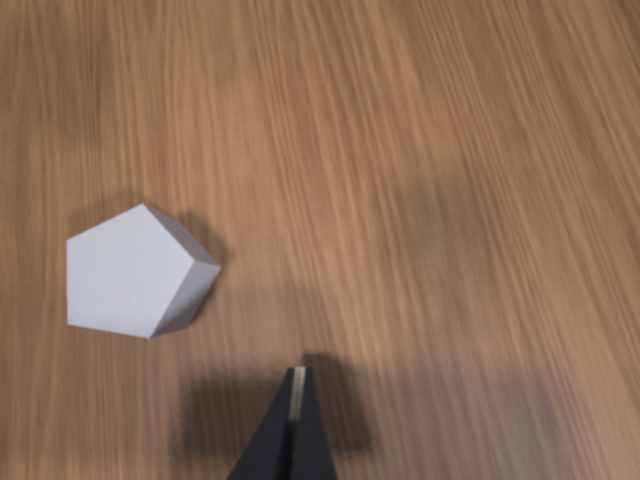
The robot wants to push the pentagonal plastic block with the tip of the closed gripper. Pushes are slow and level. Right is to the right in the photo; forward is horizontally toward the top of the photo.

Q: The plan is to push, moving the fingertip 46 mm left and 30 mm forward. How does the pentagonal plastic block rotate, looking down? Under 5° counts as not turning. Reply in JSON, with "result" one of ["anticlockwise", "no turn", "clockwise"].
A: {"result": "no turn"}
